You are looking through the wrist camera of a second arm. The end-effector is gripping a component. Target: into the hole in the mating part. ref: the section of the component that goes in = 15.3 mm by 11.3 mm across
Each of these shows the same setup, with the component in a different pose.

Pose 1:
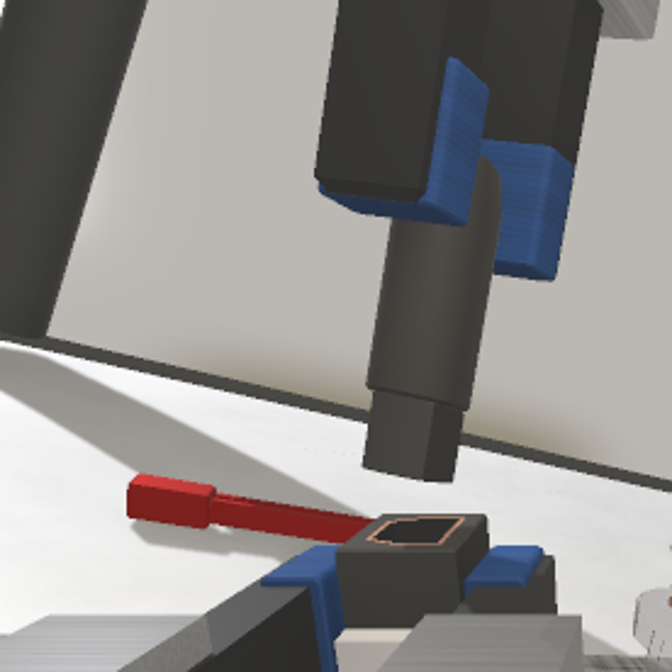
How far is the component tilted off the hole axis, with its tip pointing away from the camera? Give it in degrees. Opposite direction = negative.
-9
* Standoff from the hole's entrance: 9 mm

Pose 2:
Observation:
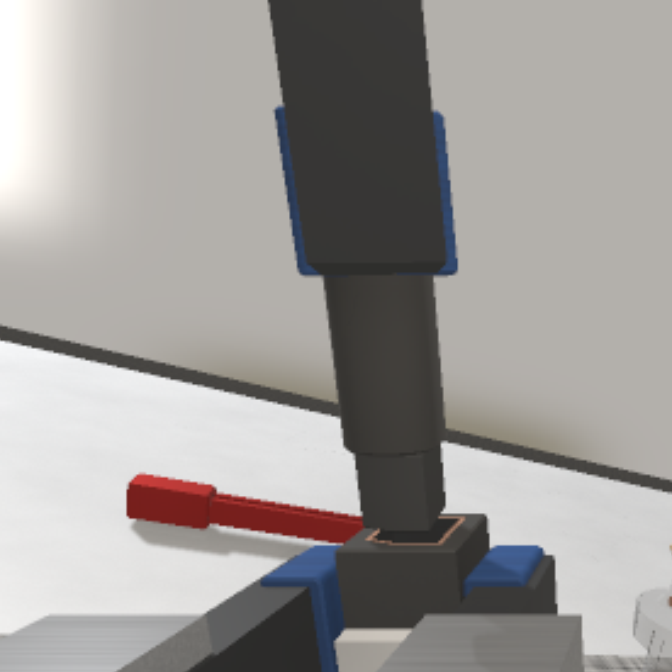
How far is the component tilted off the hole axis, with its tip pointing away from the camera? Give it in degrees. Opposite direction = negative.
+2
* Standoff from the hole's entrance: 2 mm

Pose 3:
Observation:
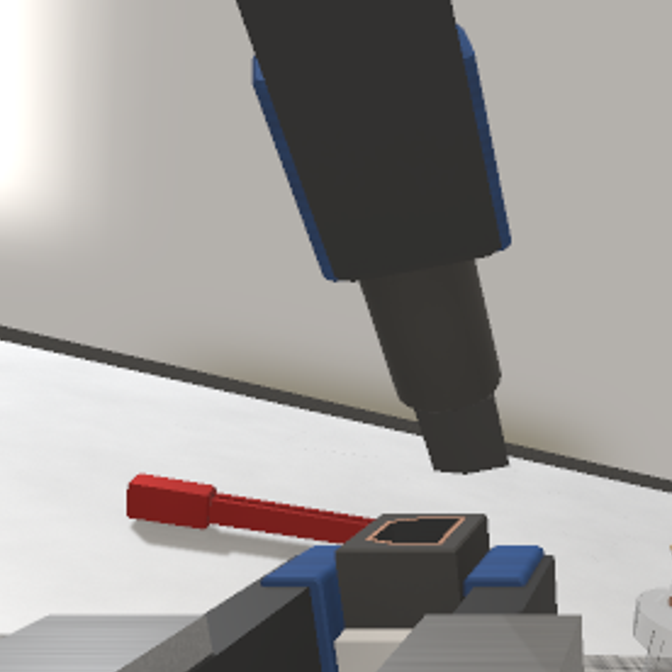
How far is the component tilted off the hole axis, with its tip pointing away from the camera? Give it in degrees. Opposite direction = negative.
+27
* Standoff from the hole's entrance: 17 mm

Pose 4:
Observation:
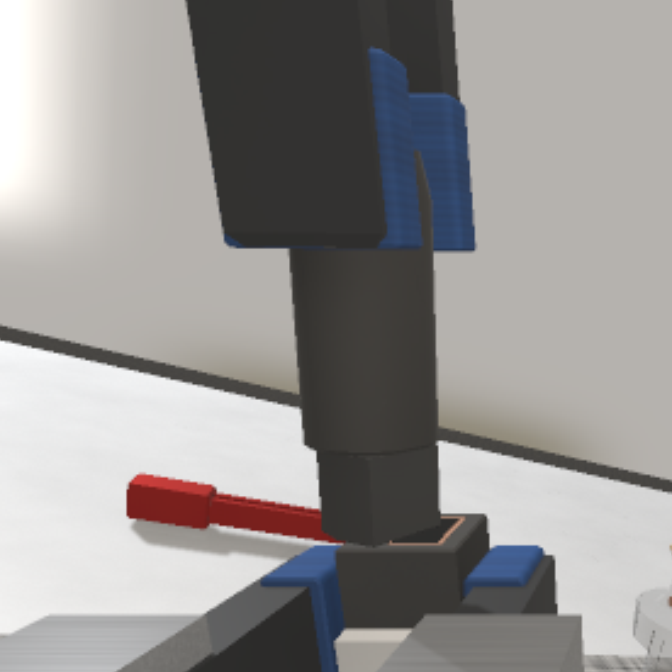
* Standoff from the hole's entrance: 6 mm

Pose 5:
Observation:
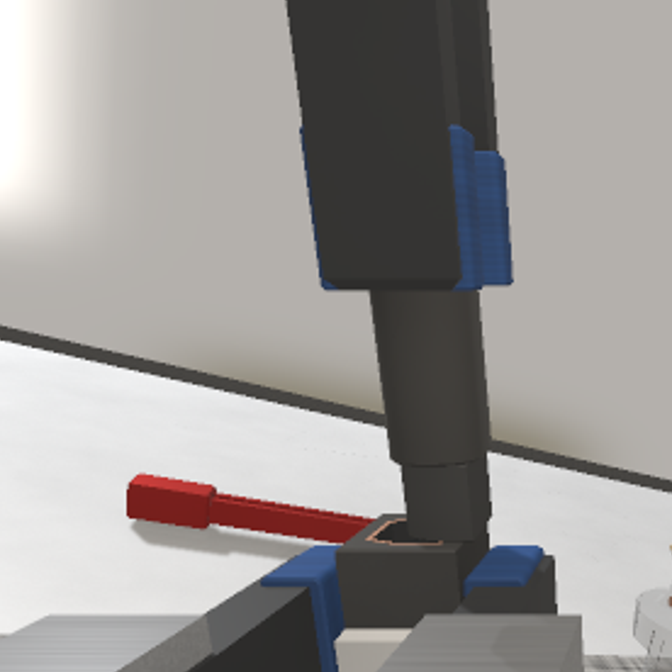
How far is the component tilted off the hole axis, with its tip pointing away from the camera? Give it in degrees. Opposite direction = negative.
+1
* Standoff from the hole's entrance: 0 mm

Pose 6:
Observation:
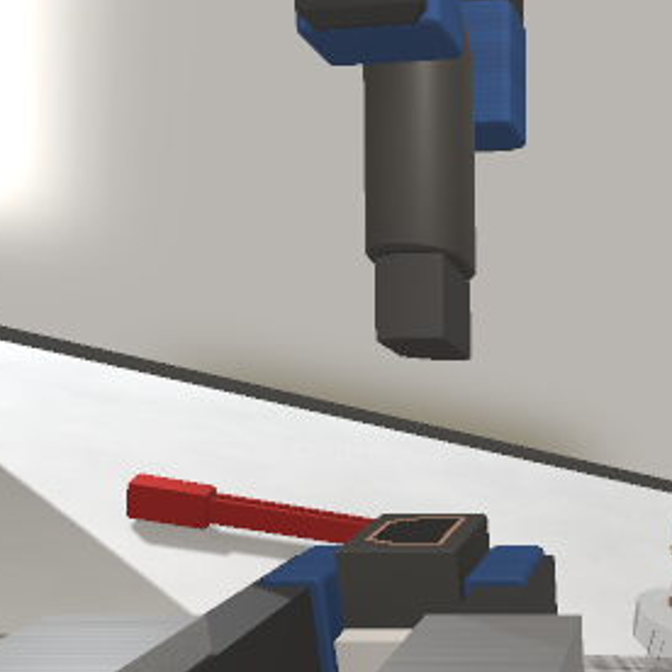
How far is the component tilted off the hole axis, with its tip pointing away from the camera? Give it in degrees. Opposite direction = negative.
-16
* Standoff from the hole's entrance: 30 mm

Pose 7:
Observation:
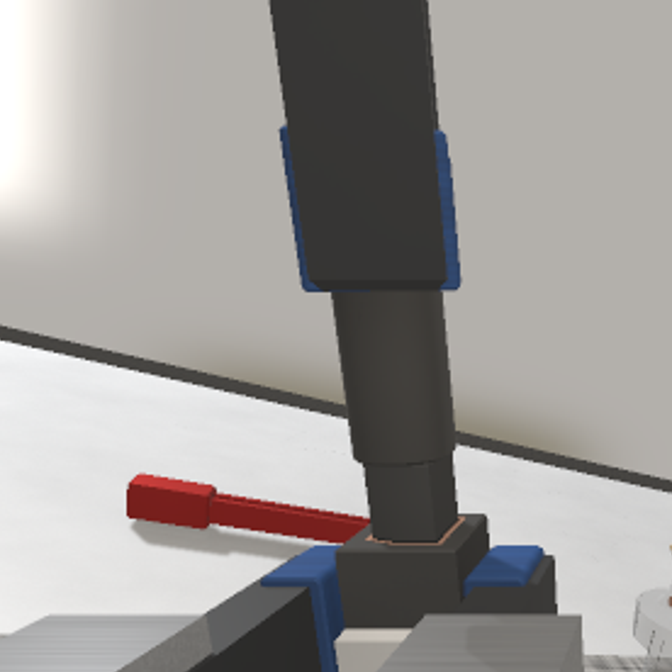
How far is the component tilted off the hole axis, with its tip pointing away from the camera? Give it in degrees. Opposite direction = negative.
0
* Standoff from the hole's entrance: 0 mm

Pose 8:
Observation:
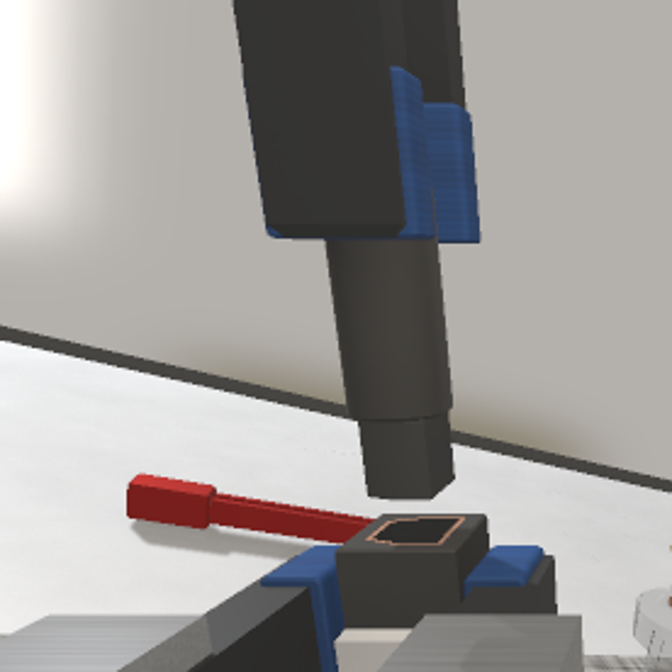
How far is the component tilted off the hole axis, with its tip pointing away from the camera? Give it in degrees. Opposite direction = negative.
0
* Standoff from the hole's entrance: 7 mm
